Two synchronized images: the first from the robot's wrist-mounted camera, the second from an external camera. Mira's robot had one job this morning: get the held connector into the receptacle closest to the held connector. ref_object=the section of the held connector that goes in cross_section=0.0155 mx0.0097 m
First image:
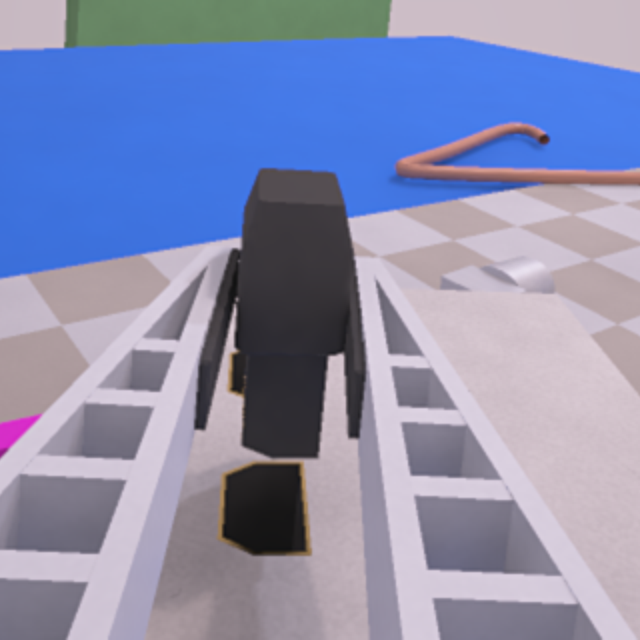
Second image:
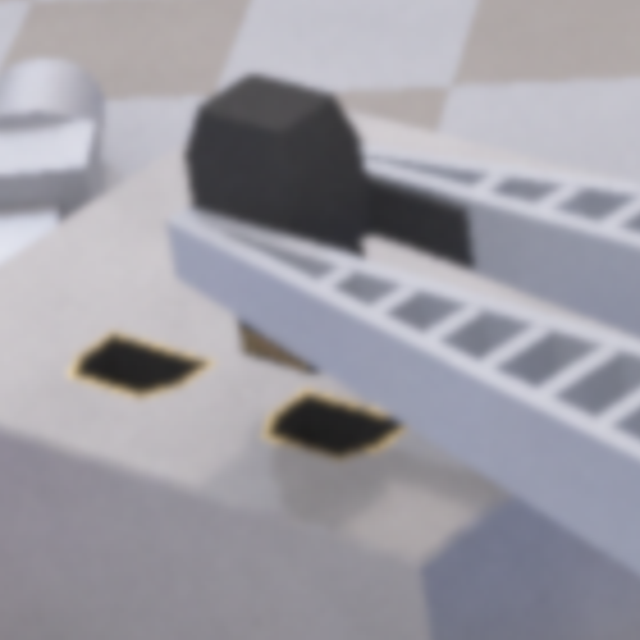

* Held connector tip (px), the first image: (278, 422)
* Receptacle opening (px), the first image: (263, 504)
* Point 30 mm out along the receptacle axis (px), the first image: (283, 288)
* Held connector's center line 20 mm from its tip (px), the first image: (291, 281)
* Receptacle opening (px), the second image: (330, 427)
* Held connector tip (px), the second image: (302, 348)
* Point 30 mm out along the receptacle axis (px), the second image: (297, 205)
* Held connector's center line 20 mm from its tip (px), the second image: (280, 199)
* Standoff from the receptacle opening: 9.2 mm
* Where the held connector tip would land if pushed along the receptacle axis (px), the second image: (312, 414)
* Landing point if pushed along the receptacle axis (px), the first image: (272, 484)
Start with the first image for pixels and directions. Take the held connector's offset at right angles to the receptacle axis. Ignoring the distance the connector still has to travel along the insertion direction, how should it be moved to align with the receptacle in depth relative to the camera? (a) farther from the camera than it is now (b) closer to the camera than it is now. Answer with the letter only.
b
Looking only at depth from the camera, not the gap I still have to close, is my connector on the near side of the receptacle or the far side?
It's on the far side.
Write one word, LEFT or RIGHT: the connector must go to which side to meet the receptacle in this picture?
LEFT
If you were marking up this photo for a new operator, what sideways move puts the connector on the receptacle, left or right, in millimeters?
Left, 0.9 mm
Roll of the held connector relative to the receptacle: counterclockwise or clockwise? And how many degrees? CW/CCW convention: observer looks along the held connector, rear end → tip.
0.2° clockwise
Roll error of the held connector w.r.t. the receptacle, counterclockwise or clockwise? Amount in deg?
0.2° clockwise
